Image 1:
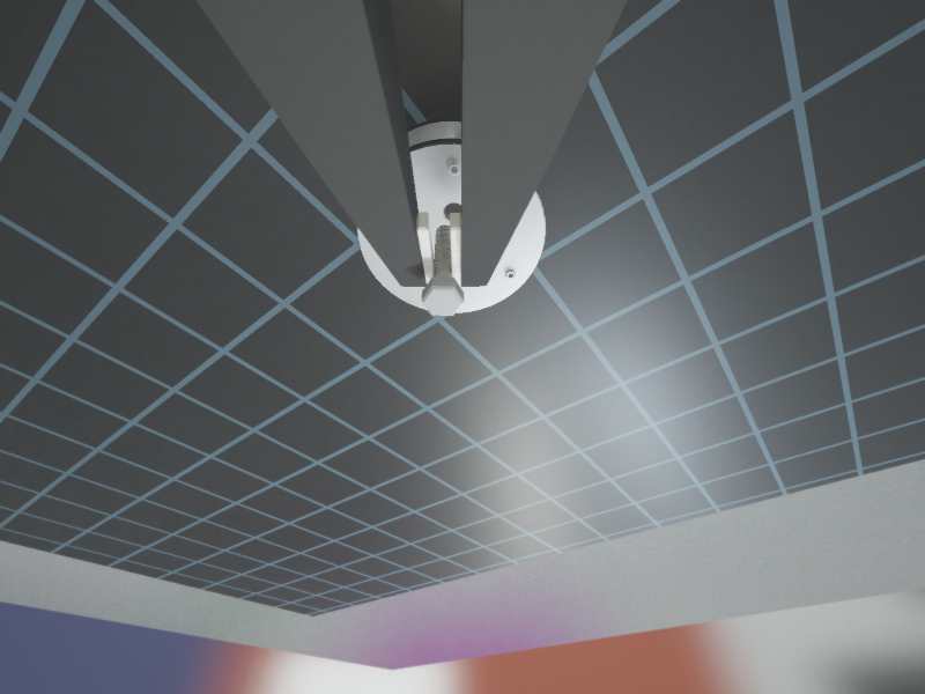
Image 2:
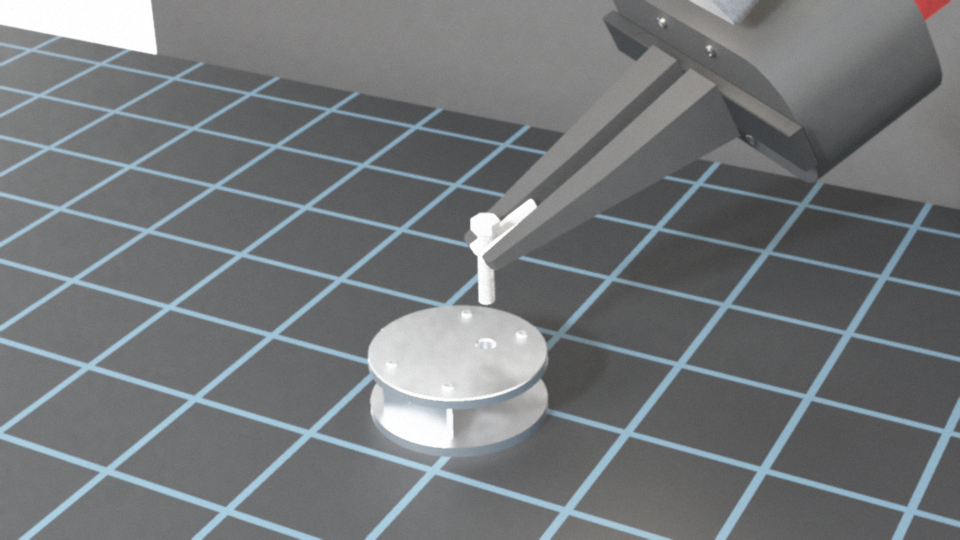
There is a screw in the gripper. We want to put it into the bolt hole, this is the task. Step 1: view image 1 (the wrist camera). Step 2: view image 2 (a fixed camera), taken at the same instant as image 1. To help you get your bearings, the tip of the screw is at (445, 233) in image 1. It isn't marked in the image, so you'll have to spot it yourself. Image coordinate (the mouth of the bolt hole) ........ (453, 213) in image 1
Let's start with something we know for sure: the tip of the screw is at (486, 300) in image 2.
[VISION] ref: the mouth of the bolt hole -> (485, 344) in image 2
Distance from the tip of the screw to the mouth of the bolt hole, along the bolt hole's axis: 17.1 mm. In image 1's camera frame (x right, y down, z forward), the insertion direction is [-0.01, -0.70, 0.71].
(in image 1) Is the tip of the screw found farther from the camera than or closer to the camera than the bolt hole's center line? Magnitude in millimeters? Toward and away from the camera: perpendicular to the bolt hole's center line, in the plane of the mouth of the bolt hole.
1.9 mm closer
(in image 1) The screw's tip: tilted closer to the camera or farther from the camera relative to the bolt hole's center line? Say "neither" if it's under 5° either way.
neither
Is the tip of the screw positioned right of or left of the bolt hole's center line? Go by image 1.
Left
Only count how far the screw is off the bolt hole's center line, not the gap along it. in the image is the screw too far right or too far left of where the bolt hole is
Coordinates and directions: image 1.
too far left
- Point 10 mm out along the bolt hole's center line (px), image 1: (453, 227)
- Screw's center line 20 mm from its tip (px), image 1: (443, 269)
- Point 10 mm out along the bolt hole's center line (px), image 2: (485, 321)
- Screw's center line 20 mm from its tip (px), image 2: (486, 253)
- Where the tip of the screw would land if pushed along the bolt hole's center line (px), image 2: (487, 339)
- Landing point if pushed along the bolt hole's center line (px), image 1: (446, 207)
